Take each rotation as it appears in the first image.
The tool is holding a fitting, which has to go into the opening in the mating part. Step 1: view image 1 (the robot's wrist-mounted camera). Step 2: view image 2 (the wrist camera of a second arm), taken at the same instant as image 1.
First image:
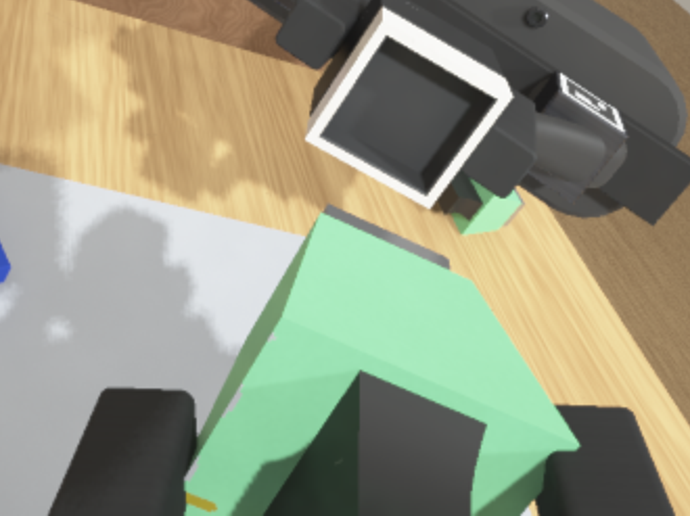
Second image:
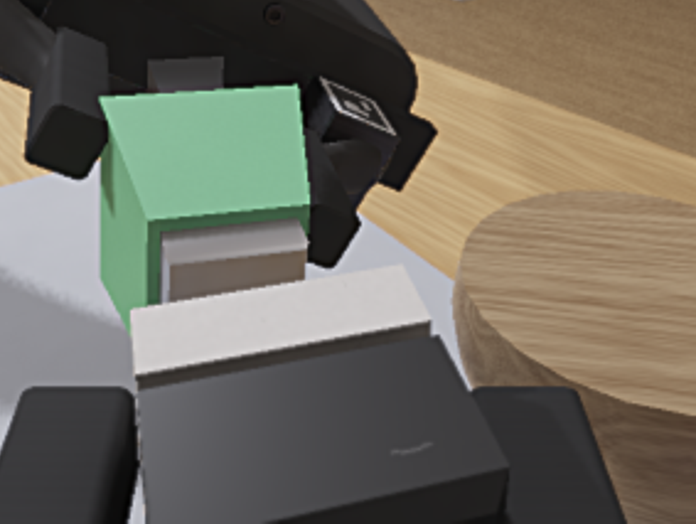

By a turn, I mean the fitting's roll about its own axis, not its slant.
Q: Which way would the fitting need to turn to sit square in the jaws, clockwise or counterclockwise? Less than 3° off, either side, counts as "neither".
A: counterclockwise
